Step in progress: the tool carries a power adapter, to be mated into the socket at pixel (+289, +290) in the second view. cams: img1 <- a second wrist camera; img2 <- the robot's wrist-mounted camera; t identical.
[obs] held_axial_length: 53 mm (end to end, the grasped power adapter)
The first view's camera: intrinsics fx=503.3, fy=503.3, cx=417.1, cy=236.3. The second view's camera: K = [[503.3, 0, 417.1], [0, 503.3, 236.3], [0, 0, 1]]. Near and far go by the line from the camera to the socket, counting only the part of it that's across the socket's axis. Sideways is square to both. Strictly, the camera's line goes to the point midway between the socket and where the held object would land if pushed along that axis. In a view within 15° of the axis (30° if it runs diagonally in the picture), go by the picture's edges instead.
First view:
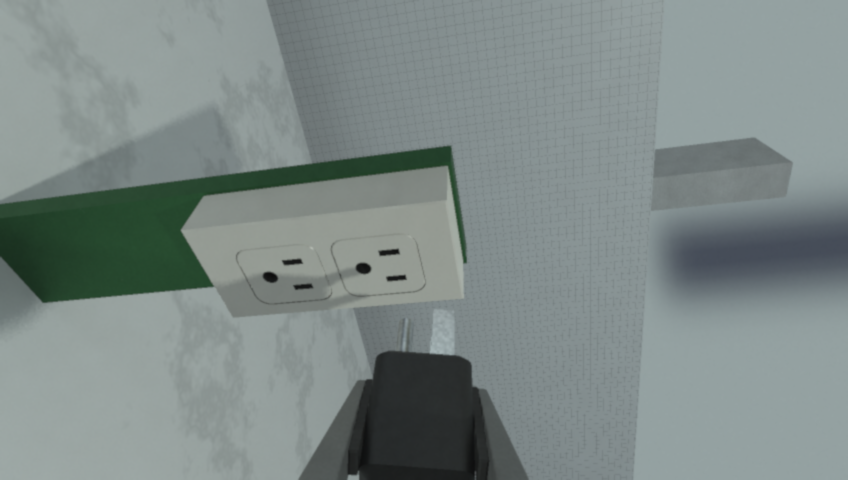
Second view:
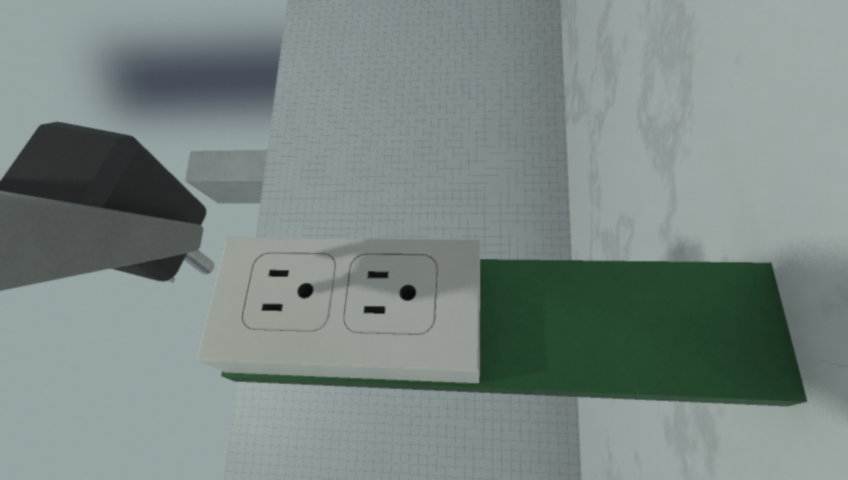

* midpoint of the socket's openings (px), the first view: [379, 266]
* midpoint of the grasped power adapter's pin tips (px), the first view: [425, 323]
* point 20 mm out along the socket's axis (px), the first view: [372, 307]
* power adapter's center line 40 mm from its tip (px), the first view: [418, 447]
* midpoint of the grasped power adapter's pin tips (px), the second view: [190, 263]
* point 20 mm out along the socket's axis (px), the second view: [268, 269]
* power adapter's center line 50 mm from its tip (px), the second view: [67, 173]
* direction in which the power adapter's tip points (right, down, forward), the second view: [0.11, 0.42, 0.90]
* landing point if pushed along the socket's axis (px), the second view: [236, 297]
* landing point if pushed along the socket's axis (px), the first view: [429, 255]
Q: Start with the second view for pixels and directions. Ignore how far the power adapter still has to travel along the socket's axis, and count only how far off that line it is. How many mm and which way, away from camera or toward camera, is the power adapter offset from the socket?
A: 13.8 mm away from the camera.
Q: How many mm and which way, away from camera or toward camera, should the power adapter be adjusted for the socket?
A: 13.8 mm toward the camera.
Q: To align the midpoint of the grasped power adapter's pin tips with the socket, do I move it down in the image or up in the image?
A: up
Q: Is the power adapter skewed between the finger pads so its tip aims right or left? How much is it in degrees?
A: 0°
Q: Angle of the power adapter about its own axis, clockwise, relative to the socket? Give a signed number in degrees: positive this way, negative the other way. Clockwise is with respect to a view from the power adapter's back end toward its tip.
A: 12
